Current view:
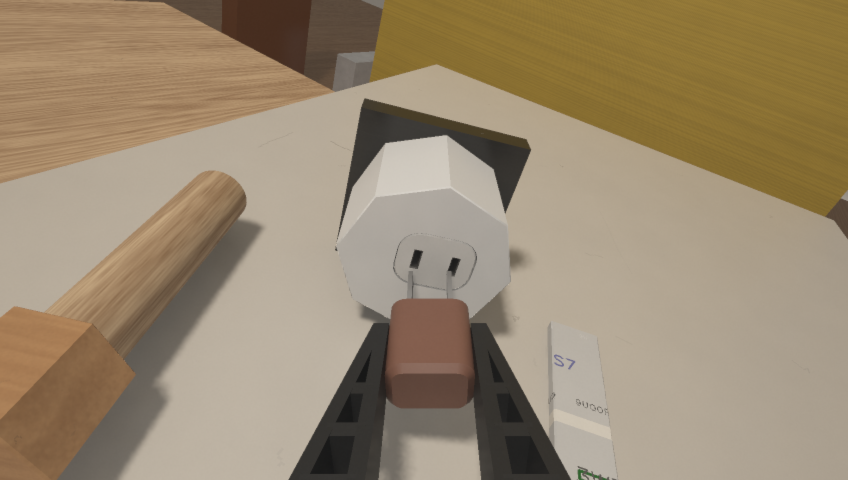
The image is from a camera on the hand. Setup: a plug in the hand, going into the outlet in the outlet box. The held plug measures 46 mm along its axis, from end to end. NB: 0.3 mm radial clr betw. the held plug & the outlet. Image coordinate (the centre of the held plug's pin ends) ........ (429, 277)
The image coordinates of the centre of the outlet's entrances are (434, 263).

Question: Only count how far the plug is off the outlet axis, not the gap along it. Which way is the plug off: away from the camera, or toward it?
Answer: away
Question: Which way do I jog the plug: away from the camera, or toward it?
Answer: toward
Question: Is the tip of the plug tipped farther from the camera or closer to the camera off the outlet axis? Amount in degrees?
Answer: 0 deg
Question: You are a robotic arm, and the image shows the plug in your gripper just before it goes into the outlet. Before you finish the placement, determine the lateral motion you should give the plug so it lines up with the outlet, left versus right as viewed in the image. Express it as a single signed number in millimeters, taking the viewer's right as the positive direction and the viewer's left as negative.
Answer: +1.7 mm
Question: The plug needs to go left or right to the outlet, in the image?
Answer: Right
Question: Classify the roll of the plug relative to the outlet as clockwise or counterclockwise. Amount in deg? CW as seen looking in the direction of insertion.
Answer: counterclockwise, 15 deg
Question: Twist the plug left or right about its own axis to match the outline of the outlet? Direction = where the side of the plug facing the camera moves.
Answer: right
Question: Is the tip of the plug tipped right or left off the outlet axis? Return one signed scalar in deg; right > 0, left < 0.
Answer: 0
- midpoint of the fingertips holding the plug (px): (429, 338)
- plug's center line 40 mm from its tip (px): (429, 372)
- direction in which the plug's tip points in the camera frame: [0.00, -0.55, 0.83]
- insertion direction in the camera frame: [0.00, -0.55, 0.83]
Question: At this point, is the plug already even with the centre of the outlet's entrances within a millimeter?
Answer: yes
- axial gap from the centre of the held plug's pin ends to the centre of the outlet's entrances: 0.2 mm
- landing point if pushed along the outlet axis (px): (429, 277)
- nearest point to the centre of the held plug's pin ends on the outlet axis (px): (434, 263)
